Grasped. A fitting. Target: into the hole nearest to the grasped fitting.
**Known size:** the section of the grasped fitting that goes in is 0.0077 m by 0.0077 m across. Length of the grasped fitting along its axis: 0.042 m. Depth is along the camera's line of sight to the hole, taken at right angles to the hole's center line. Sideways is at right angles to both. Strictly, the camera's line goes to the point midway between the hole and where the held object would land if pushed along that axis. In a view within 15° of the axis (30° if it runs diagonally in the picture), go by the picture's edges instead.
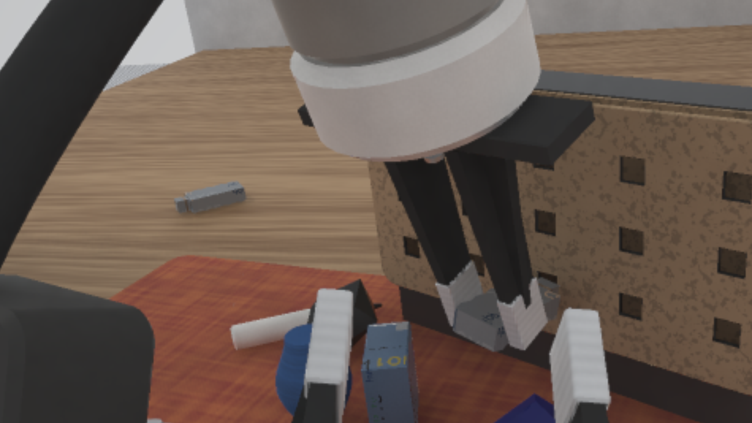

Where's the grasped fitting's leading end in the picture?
(549, 290)
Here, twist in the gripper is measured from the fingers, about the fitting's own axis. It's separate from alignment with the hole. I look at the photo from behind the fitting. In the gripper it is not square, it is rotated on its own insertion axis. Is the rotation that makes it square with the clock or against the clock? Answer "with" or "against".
against
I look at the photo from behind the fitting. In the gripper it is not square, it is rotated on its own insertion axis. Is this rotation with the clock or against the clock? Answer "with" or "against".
with
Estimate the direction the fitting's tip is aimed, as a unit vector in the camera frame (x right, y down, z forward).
[0.64, -0.28, 0.71]
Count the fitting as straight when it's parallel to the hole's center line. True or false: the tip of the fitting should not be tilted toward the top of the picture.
False
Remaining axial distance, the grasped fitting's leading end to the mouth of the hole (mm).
1 mm
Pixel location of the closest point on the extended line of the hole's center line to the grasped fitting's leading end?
(545, 285)
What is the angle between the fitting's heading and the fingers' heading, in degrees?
67°
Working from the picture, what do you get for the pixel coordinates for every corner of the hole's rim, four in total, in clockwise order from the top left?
(537, 271), (556, 276), (557, 296), (538, 291)
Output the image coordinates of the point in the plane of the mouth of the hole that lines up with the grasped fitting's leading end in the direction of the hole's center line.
(551, 289)
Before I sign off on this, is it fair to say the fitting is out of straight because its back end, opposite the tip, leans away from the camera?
No
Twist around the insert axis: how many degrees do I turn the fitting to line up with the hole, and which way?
9°, counterclockwise
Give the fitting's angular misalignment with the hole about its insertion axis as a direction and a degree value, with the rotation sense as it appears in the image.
clockwise 9 deg
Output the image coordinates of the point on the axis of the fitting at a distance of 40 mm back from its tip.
(478, 327)
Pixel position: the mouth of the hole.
(547, 284)
